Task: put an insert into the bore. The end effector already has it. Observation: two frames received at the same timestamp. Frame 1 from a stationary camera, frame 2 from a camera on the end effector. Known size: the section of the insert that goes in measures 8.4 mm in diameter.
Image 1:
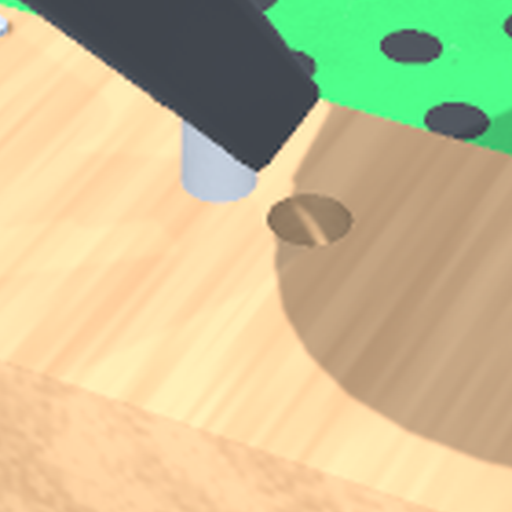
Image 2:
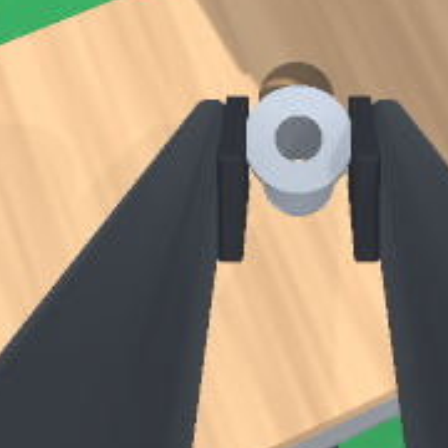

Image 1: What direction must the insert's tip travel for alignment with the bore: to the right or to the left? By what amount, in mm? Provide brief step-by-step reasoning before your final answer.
Bottom at (219, 179), bore at (309, 219)
Gap along the axis ≈ 12.4 mm
Pushed straight in, it lands at (218, 268)
Its miss has a component of 90.0 px to the left
Scale that way ≈ 8.82 px/mm
Offset = 90.0 / 8.82 = 10.2 mm
Final answer: 10.2 mm right

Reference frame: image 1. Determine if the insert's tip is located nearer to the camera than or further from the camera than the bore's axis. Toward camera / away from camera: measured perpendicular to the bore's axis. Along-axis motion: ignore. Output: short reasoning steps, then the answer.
Image 1: bottom at (219, 179), bore at (309, 219)
Image 2: bottom at (298, 180), bore at (296, 97)
Let g be the gap along the axis, d the offset away from image 1's camera, and s the offset to the right in image 1
s ≈ -10.2 mm
In image 1 it looks 4.0 mm out along the axis: 0.79 g + 0.61 d + 0.01 s = 4.0
In image 2 it looks 0.2 mm across the axis (right is positive): -0.75 d + 0.66 s = 0.2
Solving: g = 12.3 mm, d = -9.2 mm
Final answer: nearer
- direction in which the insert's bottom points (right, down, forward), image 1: [-0.02, 0.80, 0.60]
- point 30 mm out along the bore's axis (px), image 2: (295, 16)
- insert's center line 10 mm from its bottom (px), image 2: (298, 158)
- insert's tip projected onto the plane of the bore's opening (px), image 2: (298, 203)
